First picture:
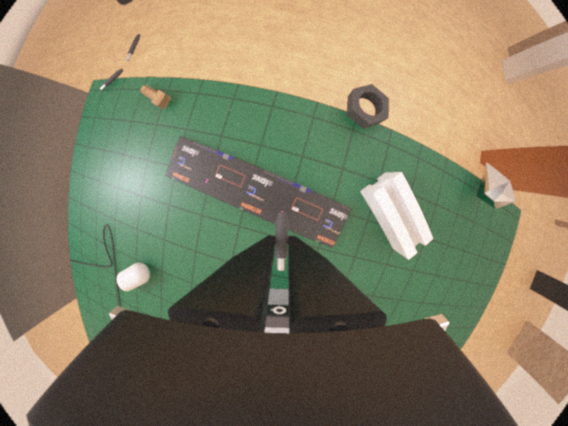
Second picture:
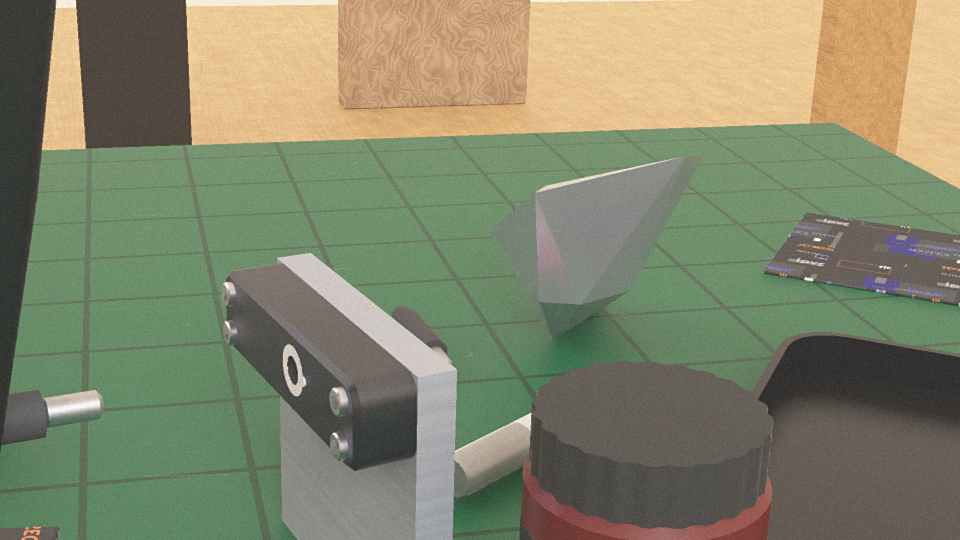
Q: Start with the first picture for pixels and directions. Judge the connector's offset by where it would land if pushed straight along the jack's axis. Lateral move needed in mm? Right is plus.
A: -0.9 mm
